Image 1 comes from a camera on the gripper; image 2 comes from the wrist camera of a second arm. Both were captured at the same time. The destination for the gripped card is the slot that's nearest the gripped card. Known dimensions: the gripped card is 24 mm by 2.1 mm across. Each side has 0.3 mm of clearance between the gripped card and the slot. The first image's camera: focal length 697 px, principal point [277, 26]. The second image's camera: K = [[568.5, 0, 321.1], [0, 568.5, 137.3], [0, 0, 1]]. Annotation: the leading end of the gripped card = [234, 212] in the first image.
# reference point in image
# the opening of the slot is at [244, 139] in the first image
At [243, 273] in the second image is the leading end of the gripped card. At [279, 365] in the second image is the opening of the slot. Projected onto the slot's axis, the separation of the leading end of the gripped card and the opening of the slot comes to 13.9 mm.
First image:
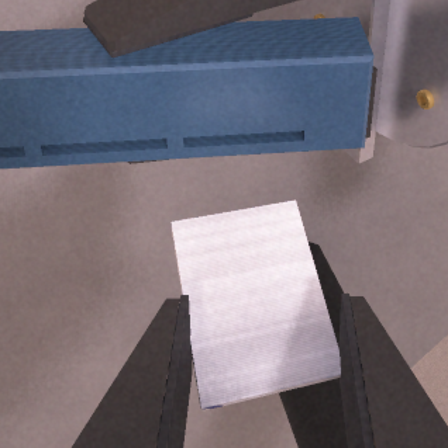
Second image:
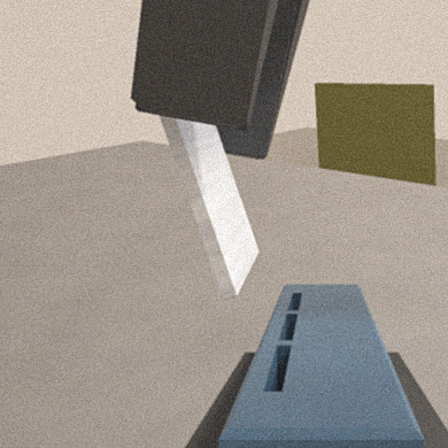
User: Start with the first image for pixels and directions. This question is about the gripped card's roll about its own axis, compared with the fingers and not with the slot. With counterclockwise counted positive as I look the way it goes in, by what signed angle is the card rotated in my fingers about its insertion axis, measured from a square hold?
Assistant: -6°
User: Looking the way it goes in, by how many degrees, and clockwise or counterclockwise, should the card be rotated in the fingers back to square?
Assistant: It should be rotated 6° counterclockwise back to square.
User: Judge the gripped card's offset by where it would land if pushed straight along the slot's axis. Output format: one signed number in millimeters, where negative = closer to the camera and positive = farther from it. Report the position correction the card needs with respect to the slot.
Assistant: -6
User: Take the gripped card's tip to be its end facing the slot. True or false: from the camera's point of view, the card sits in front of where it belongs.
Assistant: False
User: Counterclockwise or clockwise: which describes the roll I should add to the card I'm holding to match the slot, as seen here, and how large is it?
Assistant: Counterclockwise, 3°.
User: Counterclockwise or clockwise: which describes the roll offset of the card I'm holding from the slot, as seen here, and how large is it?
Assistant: Clockwise, 3°.
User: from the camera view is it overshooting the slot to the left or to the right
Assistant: to the left
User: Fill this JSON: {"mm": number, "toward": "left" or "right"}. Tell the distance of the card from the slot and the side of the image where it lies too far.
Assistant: {"mm": 3, "toward": "left"}
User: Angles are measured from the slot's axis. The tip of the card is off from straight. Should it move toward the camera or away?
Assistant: away
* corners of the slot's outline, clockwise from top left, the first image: [183, 137], [304, 130], [304, 140], [183, 147]
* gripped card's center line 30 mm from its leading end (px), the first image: [271, 379]
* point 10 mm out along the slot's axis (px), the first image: [247, 172]
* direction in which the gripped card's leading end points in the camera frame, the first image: [-0.24, -0.74, 0.63]
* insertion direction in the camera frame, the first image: [-0.10, -0.51, 0.86]
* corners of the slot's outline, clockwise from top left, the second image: [277, 345], [291, 345], [282, 391], [263, 391]
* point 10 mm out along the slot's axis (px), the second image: [279, 300]
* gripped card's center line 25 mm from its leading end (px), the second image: [194, 130]
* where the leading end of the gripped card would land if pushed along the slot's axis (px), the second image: [242, 360]
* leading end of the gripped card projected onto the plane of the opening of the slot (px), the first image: [230, 163]
